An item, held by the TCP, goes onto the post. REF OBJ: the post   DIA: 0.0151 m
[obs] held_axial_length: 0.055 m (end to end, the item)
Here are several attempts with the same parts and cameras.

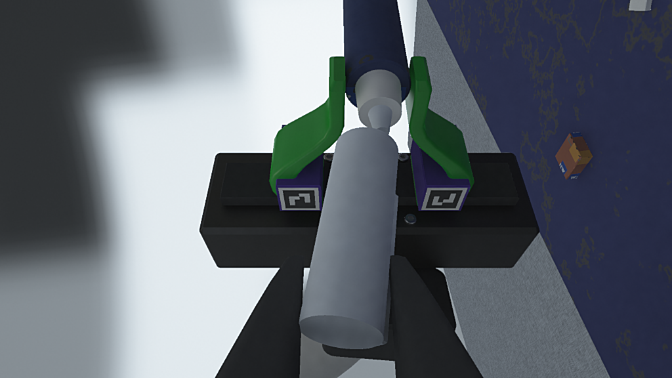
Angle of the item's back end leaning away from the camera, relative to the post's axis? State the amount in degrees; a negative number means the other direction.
-1.9

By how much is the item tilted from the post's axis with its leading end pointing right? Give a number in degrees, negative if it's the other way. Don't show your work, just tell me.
8.3

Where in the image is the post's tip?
(381, 132)

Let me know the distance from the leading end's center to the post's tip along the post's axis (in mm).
6.8 mm

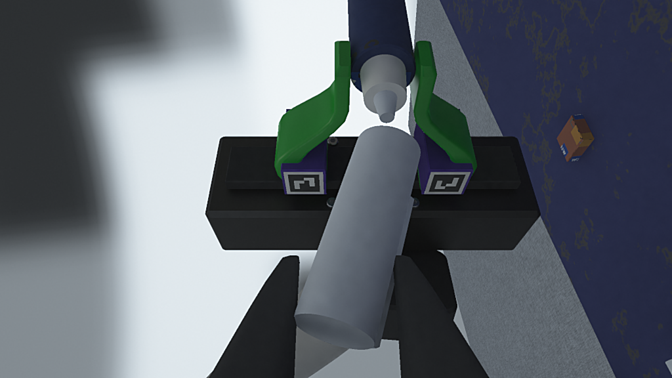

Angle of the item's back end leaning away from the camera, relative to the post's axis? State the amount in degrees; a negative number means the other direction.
-2.8

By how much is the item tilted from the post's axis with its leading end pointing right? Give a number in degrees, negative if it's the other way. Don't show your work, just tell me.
16.5

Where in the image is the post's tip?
(387, 117)

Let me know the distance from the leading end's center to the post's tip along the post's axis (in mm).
12.4 mm
